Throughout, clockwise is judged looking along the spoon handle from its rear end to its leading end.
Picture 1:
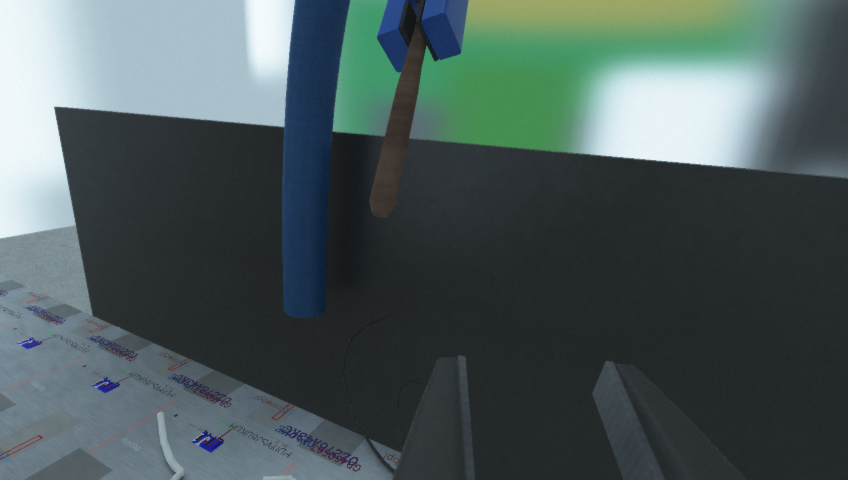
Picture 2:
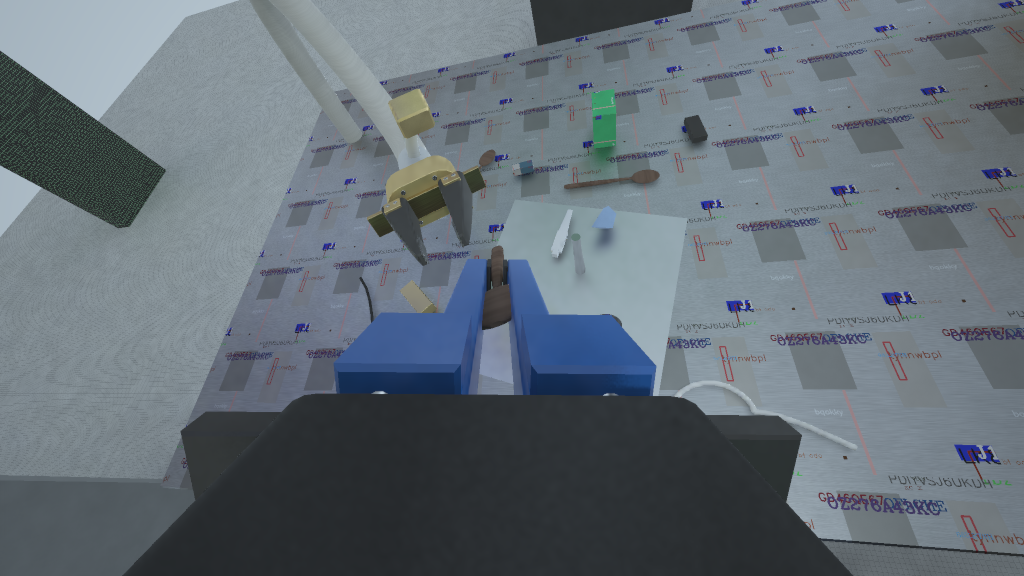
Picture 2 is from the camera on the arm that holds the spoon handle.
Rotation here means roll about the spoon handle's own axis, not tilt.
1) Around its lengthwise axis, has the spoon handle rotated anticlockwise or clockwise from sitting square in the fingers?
Anticlockwise
